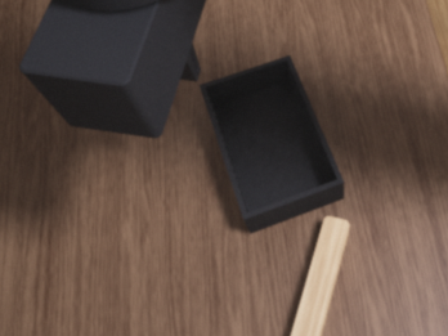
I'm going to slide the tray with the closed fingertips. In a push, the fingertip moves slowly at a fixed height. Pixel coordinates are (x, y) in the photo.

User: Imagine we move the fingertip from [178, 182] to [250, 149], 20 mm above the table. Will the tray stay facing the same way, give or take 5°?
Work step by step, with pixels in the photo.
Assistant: In the photo, it goes mostly right.
The center of mass is at [271, 143].
The push's line passes through the center of mass.
Pushing right, through the center of mass, slides it with almost no turn.
Answer: Yes
